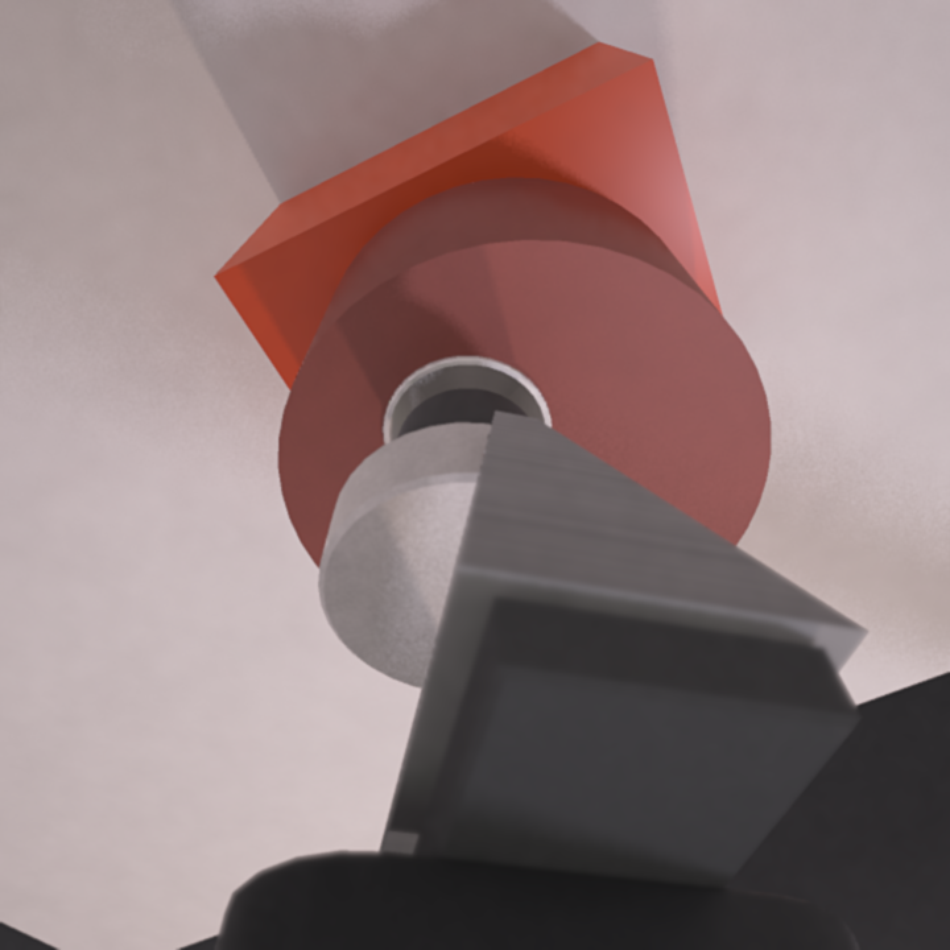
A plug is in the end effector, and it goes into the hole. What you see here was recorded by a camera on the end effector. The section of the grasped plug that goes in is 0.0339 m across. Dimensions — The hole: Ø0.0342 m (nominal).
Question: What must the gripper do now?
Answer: It's lined up and straight, so push it straight in.
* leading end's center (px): (467, 452)
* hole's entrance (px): (467, 436)
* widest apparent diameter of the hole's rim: 156 px
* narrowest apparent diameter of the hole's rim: 134 px
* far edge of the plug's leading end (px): (467, 509)
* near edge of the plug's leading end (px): (468, 388)
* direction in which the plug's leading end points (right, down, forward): [-0.01, -0.56, 0.83]
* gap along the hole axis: 0.7 cm
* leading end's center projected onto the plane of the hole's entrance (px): (467, 436)
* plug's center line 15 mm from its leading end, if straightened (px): (467, 493)
